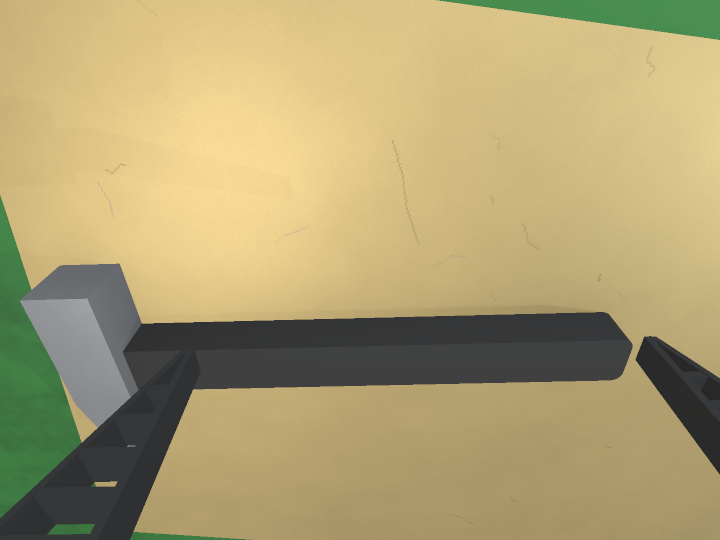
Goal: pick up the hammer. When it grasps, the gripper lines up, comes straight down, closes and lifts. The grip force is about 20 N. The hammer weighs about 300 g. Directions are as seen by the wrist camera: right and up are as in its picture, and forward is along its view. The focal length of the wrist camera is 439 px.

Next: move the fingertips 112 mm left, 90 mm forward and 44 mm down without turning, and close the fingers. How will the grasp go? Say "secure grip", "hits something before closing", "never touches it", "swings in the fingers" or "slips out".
secure grip

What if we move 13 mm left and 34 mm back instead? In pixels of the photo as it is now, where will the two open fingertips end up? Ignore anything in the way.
[34, 403] and [694, 387]
